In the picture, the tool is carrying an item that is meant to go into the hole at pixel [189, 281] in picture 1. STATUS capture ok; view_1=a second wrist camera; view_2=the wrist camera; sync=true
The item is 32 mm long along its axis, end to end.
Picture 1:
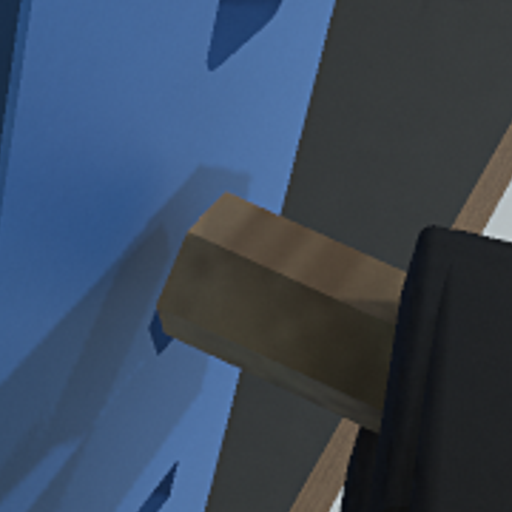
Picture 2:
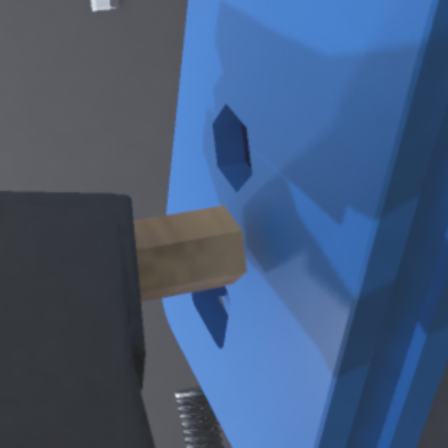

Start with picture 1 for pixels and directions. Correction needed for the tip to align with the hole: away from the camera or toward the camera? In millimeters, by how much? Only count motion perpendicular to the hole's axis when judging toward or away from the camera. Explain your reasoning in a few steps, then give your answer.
Picture 1: tip at [195, 262], hole at [189, 281]
Picture 2: tip at [228, 244], hole at [231, 148]
Let g be the gap along the axis, d the offset away from picture 1's camera, and s the offset downward in picture 1
s ≈ -1.5 mm
In picture 1 it looks -0.3 mm out along the axis: 0.96 g + 0.27 d = -0.3
In picture 2 it looks 13.5 mm across the axis (down is positive): -0.99 d - 0.17 s = 13.5
Solving: g = 3.5 mm, d = -13.4 mm
So: away, 13.4 mm
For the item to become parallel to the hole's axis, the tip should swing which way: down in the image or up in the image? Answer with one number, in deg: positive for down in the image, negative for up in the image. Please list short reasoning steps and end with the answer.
Tip at [195, 262]
10 mm back along its center line: [315, 317]
If it were straight, that would be at [316, 317]
The difference has a component of 0.4 px down in the image
At about 14.02 px/mm, that's 0.4 / 14.02 = 0.0 mm
Its back end leans asin(0.0 / 10) = 0° that way
So: 0
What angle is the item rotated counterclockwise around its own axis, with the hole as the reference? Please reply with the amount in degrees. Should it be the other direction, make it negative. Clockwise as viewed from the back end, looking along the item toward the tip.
0
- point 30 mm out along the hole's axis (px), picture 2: [33, 179]
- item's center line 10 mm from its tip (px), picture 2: [163, 256]
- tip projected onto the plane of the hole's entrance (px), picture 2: [250, 240]
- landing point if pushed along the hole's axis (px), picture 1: [154, 243]
